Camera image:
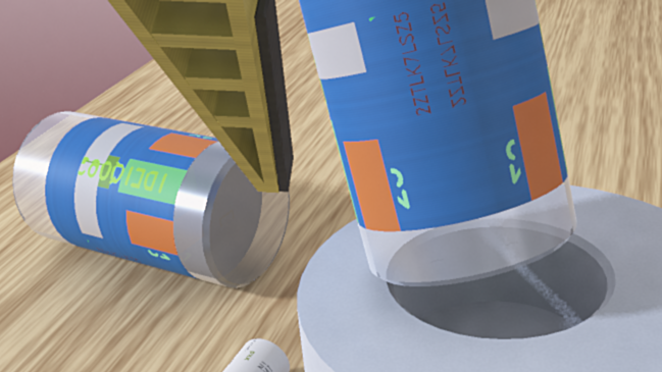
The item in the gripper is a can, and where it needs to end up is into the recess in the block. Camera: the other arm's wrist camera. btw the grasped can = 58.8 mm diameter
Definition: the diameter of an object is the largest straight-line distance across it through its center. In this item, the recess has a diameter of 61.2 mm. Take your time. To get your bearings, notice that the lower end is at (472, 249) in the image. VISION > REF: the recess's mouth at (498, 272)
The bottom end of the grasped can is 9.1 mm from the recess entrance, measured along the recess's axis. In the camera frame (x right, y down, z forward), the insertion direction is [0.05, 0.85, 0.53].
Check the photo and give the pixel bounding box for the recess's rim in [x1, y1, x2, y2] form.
[393, 221, 607, 334]

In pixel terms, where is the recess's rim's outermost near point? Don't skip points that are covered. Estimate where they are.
(499, 334)

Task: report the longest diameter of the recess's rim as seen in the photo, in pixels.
214

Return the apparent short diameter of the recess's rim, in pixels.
113

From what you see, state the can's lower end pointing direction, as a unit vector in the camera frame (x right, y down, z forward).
[0.24, 0.93, 0.29]

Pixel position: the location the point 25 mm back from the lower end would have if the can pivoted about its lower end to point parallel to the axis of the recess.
(473, 168)

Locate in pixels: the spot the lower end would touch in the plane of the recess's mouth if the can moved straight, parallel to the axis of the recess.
(472, 276)

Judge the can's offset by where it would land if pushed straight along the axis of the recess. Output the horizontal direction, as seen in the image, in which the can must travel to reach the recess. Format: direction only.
right

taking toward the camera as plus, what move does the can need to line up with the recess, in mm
-3 mm

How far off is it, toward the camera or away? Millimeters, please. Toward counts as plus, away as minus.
+3 mm

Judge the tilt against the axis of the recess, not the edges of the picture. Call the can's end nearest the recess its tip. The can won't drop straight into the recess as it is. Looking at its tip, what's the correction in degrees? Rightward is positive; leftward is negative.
-13°

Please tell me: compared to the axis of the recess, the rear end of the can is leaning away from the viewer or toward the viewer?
away

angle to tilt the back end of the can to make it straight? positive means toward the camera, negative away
+13°
